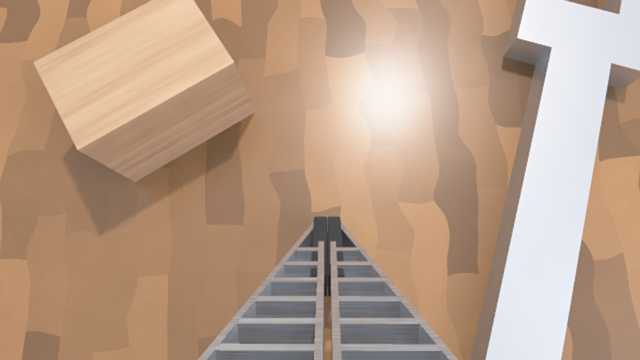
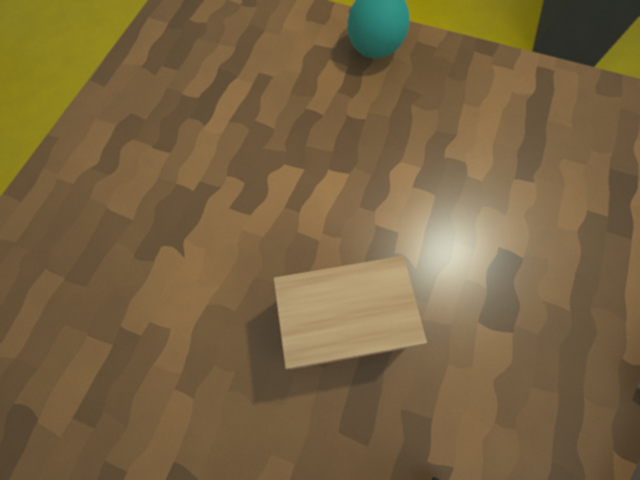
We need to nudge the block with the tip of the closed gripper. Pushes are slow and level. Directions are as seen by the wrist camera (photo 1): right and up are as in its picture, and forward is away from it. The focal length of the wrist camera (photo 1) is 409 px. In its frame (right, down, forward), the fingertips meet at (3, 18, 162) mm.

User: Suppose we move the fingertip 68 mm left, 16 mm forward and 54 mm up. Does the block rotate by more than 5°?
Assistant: Yes

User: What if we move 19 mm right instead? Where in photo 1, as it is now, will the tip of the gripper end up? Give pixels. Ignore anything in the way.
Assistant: (374, 226)

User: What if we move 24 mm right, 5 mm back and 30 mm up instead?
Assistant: (390, 149)

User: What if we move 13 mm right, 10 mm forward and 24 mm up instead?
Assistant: (356, 166)
